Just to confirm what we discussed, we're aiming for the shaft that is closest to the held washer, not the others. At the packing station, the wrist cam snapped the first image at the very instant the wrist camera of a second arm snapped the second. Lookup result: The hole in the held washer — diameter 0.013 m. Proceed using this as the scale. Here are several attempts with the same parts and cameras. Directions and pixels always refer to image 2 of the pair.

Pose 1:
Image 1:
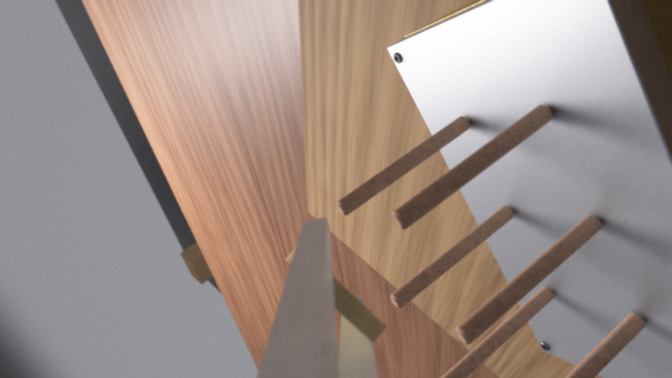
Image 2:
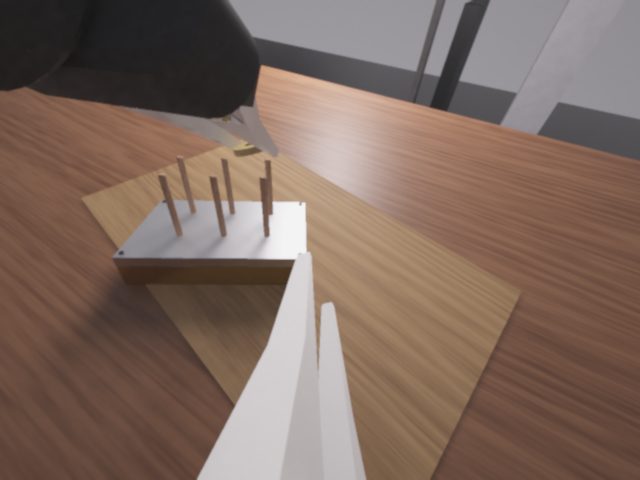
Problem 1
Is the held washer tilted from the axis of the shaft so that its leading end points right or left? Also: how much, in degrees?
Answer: Right, 13 degrees
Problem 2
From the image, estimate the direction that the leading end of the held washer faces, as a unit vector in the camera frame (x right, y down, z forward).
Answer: [0.20, 0.83, 0.52]

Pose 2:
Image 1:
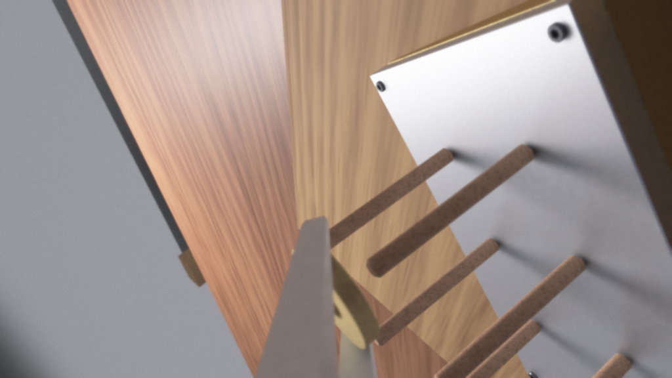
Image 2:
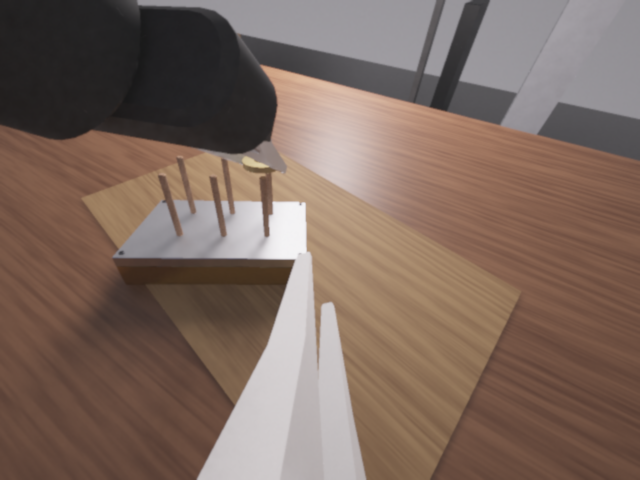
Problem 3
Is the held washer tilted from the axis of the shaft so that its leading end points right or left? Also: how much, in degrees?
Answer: 0 degrees
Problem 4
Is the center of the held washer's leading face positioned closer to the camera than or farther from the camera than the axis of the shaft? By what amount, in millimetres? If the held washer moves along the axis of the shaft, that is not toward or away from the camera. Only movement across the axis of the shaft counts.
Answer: Farther, 2 mm
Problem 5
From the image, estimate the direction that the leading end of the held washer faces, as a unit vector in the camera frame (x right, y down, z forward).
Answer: [-0.05, 0.80, 0.60]

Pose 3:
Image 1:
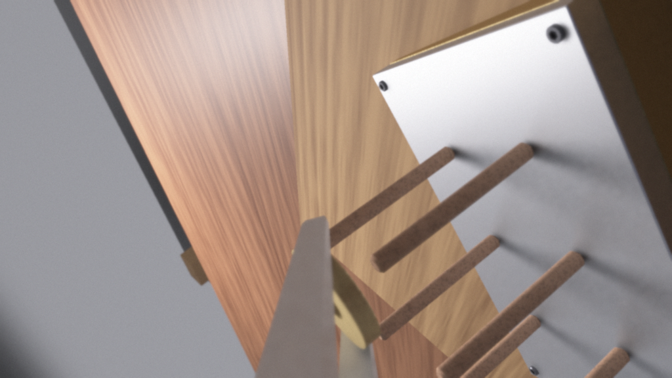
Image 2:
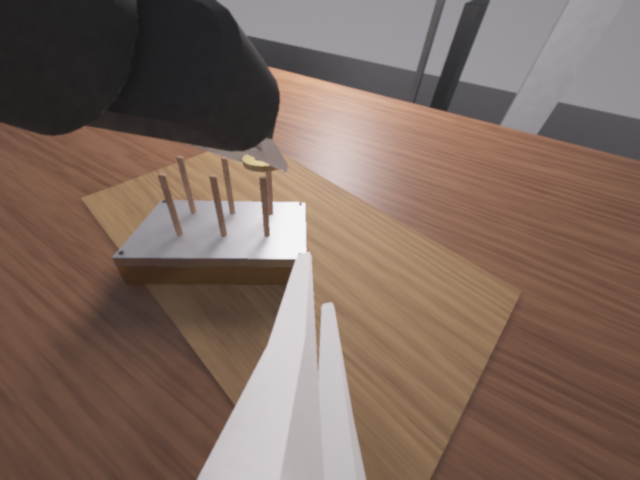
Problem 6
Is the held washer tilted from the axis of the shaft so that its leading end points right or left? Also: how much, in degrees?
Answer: 0 degrees
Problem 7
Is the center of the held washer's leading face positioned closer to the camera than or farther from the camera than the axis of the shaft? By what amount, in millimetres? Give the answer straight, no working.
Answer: Closer, 1 mm
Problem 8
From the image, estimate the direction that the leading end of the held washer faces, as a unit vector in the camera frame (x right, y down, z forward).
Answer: [-0.04, 0.80, 0.60]

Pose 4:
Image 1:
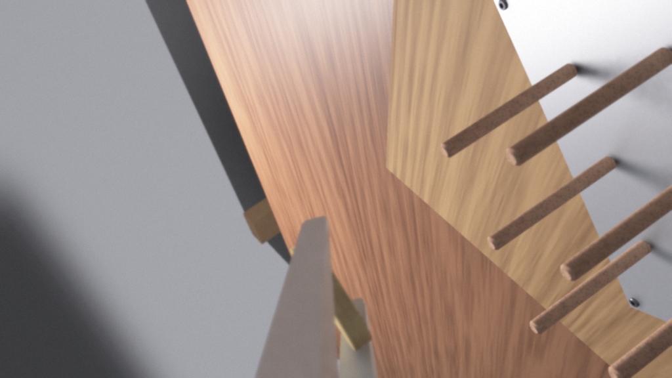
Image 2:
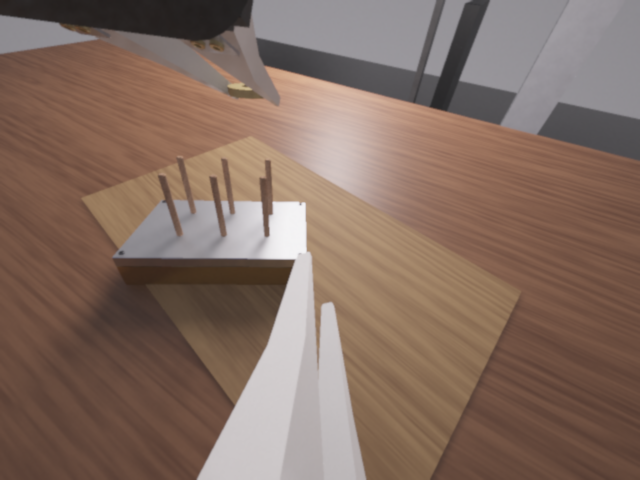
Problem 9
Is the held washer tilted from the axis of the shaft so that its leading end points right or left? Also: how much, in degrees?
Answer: 0 degrees
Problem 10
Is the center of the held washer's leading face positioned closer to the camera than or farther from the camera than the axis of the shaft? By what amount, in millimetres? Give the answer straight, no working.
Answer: 0 mm
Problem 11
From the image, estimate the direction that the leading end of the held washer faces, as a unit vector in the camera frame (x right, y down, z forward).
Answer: [-0.05, 0.80, 0.60]

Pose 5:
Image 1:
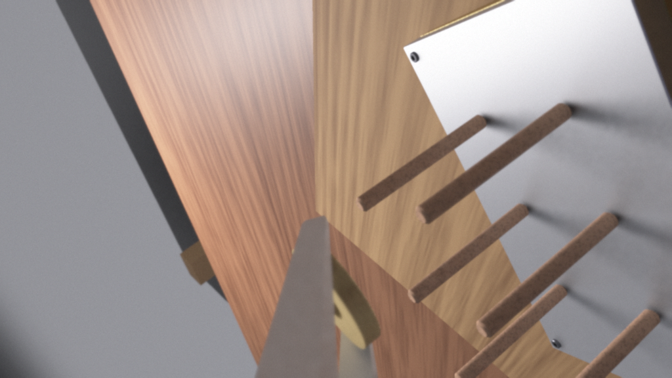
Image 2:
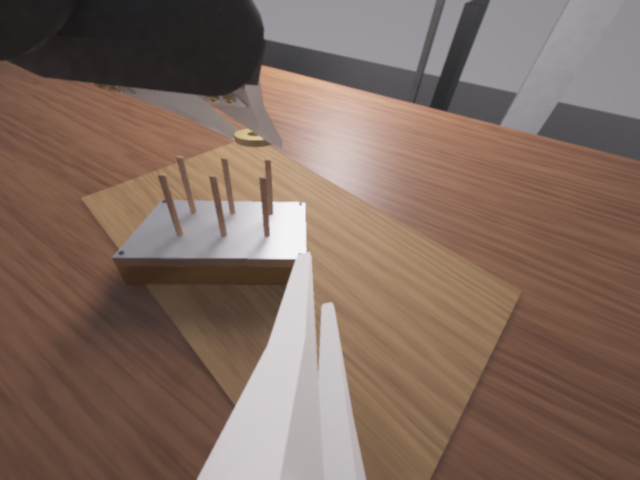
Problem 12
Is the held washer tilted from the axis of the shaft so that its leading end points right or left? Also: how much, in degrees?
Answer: 0 degrees
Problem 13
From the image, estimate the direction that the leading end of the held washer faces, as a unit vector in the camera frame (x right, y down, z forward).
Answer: [-0.04, 0.80, 0.60]
